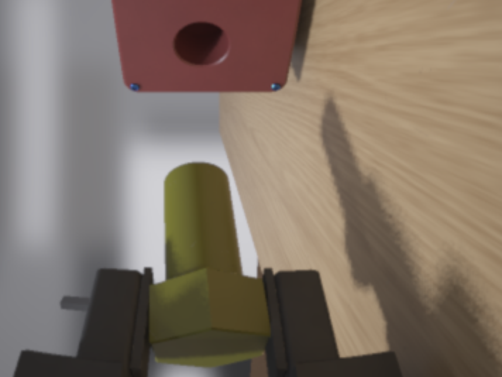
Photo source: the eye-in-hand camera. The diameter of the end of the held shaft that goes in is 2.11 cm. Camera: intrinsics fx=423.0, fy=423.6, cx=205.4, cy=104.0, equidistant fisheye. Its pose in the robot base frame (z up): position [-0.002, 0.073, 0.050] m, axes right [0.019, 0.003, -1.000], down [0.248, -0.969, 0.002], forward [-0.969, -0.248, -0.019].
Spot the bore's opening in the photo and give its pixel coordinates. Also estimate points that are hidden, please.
(201, 45)
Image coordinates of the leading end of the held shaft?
(196, 184)
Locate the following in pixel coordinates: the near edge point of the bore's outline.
(201, 22)
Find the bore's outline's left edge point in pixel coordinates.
(174, 45)
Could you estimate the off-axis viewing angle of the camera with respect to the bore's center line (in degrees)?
37°
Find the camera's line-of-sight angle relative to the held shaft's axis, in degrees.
50°
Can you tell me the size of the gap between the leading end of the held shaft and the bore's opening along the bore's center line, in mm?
68.1 mm
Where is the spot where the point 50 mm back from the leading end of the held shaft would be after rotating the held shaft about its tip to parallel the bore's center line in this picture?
(197, 339)
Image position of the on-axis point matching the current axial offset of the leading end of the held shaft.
(203, 178)
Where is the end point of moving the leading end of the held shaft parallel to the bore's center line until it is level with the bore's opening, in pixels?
(196, 51)
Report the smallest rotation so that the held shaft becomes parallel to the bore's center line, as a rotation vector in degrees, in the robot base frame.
[-2, -3, -6]
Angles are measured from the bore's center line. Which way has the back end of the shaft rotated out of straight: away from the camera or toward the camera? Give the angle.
Toward the camera, 6°
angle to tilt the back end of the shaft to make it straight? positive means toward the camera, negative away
-6°
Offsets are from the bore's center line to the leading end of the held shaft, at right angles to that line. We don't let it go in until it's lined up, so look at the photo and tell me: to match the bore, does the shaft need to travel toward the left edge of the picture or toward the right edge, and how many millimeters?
Toward the right edge, 2.3 mm
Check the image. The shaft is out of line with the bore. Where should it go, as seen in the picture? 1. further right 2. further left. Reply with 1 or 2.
1
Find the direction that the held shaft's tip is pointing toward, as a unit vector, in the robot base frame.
[-0.91, 0.41, 0.06]
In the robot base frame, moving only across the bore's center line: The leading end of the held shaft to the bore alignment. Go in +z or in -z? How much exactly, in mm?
-z, 2.3 mm
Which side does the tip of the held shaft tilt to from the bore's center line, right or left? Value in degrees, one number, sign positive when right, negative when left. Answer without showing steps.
-3
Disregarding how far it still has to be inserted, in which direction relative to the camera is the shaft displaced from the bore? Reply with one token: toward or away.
away
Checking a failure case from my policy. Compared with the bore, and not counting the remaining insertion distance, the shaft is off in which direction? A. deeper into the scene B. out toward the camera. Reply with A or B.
A
